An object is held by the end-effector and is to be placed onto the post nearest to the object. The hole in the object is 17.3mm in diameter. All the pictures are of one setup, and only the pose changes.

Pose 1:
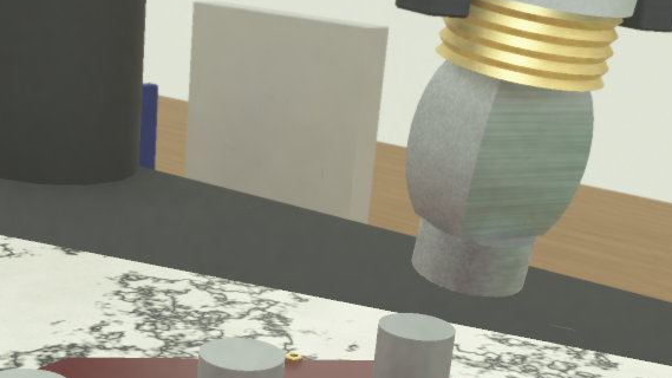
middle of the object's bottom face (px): (466, 273)
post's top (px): (417, 326)
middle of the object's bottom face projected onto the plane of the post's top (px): (458, 334)
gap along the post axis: 13 mm

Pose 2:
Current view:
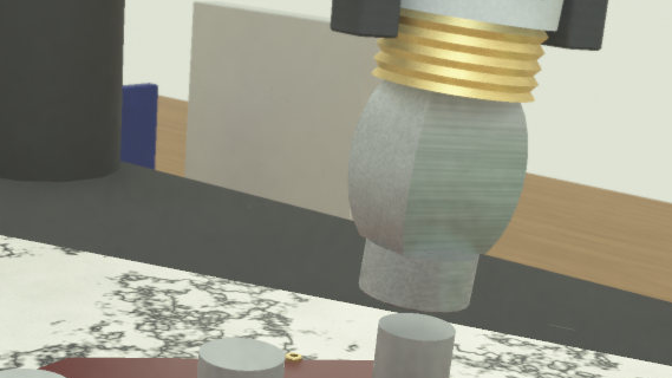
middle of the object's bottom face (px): (413, 294)
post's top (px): (417, 326)
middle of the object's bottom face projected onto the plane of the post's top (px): (409, 328)
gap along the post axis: 7 mm

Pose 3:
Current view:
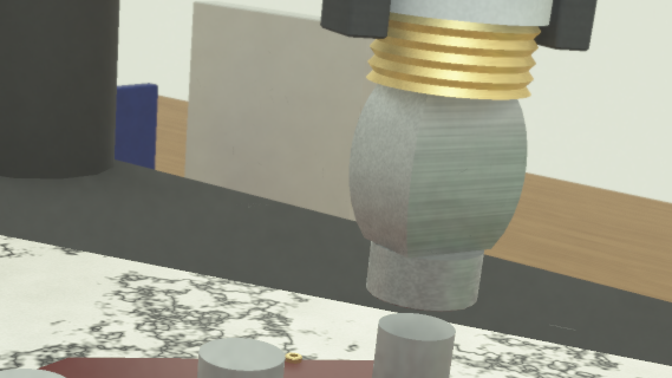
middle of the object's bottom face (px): (421, 292)
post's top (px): (417, 326)
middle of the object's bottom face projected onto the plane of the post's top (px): (417, 326)
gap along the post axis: 7 mm

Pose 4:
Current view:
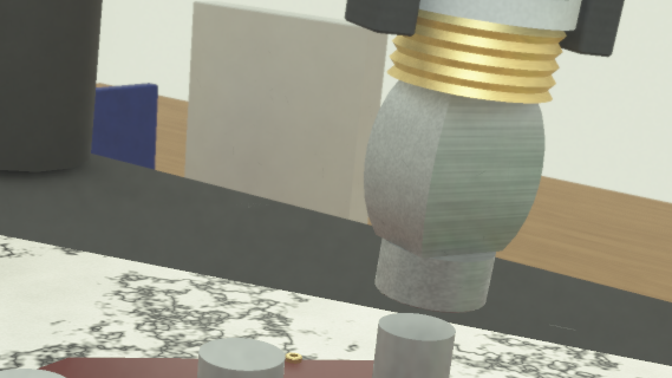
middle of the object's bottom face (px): (429, 292)
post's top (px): (417, 326)
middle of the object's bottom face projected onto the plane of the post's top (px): (425, 329)
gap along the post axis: 8 mm

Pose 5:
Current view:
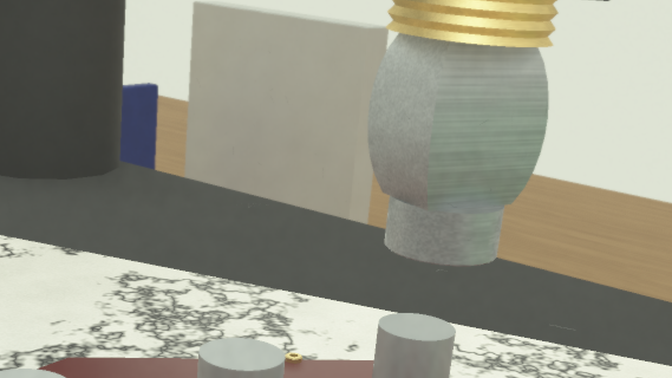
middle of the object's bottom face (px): (440, 249)
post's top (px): (417, 326)
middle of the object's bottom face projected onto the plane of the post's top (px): (429, 327)
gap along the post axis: 17 mm

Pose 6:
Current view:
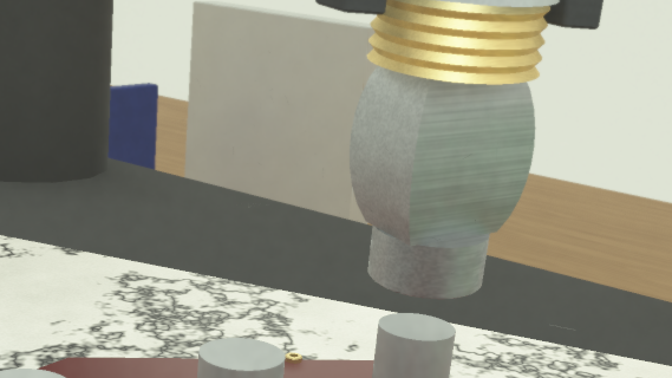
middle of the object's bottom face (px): (424, 276)
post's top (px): (417, 326)
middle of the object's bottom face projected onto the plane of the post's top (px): (417, 334)
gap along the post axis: 12 mm

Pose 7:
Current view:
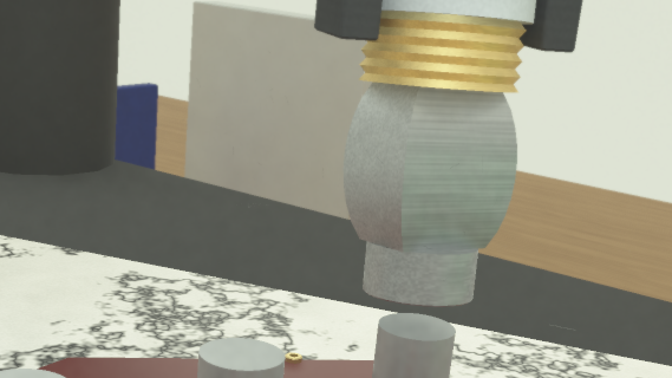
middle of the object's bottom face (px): (417, 293)
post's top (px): (417, 326)
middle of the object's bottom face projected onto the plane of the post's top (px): (413, 323)
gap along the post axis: 6 mm

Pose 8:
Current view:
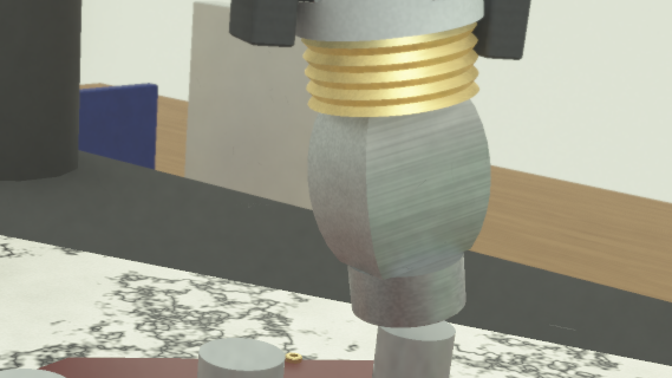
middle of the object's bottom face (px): (408, 304)
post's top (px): (417, 326)
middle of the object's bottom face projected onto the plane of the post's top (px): (404, 335)
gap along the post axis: 7 mm
